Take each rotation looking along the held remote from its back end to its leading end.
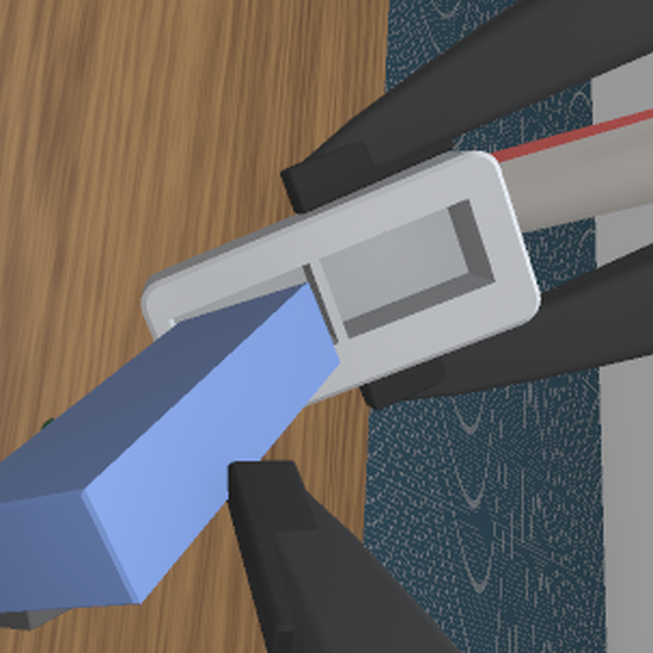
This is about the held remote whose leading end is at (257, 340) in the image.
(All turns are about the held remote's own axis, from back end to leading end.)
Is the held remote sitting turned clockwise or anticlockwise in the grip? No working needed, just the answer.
Anticlockwise
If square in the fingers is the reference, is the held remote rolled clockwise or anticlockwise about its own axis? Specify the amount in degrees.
Anticlockwise, 28.0°
